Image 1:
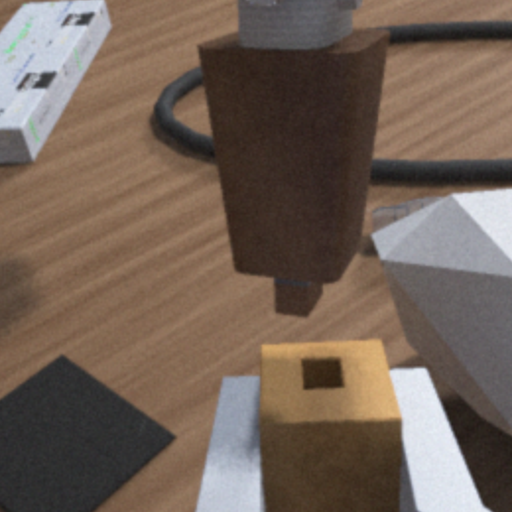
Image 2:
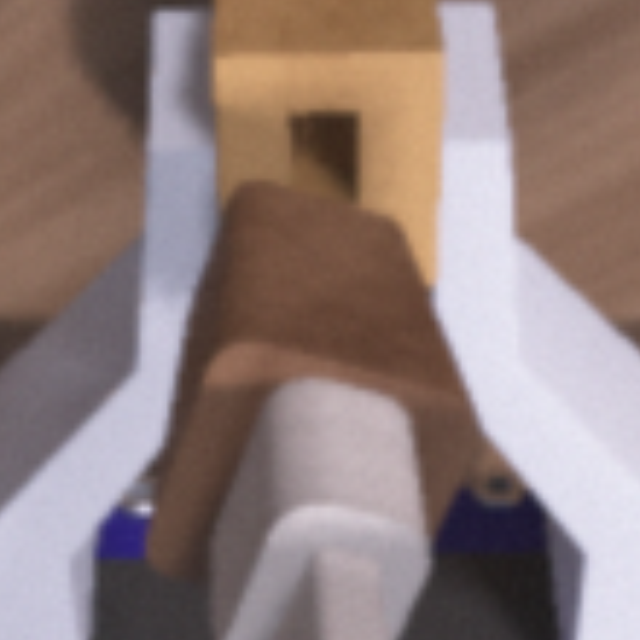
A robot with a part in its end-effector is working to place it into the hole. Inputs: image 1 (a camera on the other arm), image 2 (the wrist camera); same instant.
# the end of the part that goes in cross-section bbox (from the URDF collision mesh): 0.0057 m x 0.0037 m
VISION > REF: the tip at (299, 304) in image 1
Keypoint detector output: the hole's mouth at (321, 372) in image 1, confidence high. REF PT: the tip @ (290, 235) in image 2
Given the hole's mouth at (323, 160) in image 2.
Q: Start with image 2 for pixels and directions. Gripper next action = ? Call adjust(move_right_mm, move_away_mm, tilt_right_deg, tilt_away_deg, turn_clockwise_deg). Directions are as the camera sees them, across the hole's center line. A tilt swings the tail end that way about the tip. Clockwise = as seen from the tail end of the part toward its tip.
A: adjust(2.3, -0.5, -2, -1, -19)
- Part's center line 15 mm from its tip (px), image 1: (298, 170)
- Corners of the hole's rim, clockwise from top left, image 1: (301, 359), (339, 357), (343, 386), (303, 388)
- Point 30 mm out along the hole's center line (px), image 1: (316, 108)
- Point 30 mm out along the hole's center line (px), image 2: (336, 406)
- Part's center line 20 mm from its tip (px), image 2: (303, 411)
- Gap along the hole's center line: 9.1 mm
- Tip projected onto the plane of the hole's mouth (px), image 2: (288, 169)
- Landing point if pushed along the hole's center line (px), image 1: (302, 376)
